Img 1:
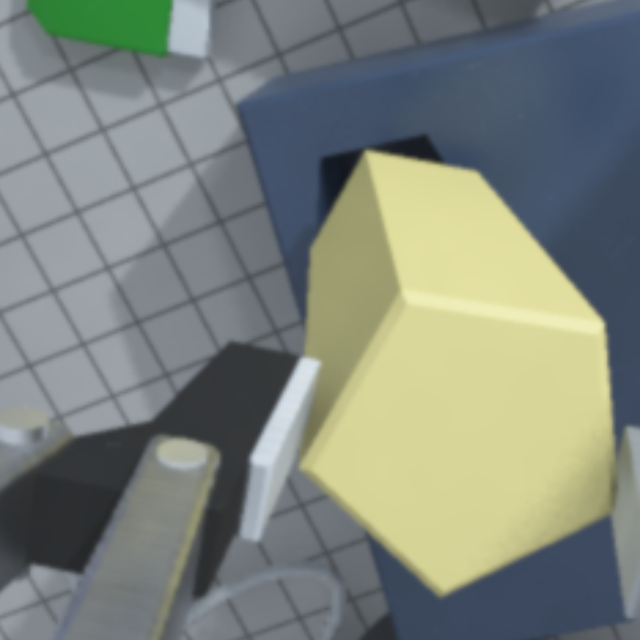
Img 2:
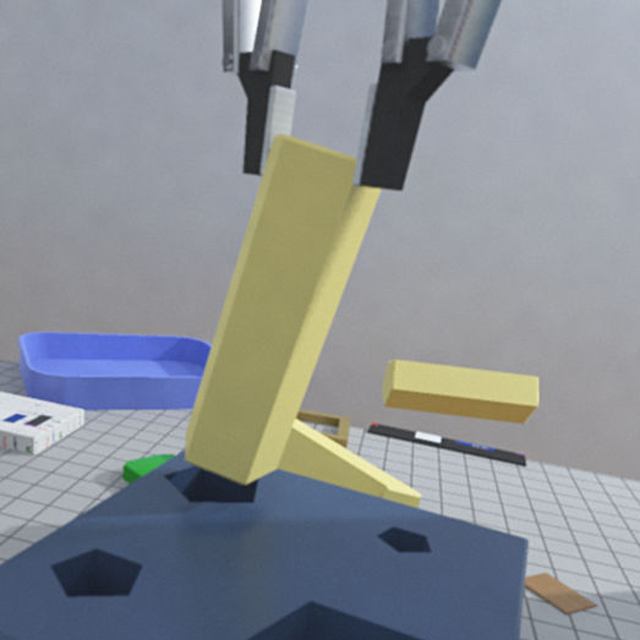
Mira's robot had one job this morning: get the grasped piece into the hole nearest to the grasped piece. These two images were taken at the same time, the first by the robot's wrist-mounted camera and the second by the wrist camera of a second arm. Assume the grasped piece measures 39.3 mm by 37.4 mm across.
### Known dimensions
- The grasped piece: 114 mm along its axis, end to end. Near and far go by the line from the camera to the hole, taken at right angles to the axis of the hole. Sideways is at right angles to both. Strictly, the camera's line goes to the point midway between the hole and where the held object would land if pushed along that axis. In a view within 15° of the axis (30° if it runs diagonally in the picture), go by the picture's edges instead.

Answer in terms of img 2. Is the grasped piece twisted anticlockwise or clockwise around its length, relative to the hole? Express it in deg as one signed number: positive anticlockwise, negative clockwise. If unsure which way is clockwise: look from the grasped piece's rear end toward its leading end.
-26

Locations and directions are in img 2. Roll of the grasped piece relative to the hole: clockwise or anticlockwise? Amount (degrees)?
26° clockwise

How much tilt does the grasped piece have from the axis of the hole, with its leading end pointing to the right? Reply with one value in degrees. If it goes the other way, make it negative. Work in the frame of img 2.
-11

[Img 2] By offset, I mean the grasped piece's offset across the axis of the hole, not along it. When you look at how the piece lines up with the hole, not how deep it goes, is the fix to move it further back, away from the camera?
Yes

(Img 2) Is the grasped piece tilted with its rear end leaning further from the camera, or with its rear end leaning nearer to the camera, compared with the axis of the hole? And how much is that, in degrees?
3° nearer

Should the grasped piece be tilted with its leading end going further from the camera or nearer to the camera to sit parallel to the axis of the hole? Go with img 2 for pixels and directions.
Nearer

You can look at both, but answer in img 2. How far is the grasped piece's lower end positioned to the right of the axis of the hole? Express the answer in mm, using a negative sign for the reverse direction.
+3.3

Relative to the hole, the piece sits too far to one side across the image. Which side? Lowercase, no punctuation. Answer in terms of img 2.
right
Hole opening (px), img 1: (392, 216)
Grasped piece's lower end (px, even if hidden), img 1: (406, 234)
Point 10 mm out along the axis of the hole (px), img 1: (386, 229)
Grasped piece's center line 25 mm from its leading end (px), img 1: (415, 262)
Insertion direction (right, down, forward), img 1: [0.01, -0.28, 0.96]
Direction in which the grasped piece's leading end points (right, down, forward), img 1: [-0.16, -0.21, 0.96]
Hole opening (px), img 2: (214, 483)
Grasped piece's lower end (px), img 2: (225, 459)
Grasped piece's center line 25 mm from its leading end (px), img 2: (245, 401)
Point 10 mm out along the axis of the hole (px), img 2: (217, 460)
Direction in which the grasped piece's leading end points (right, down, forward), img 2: [-0.29, 0.86, 0.43]
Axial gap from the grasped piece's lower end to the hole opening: 12.5 mm
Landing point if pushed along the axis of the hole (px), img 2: (222, 487)
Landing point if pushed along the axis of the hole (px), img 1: (412, 219)

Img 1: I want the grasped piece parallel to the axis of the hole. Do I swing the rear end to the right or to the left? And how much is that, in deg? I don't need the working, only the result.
8° left

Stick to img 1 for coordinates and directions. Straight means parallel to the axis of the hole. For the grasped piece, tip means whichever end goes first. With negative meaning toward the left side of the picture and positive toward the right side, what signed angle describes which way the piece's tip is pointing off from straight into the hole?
-8°
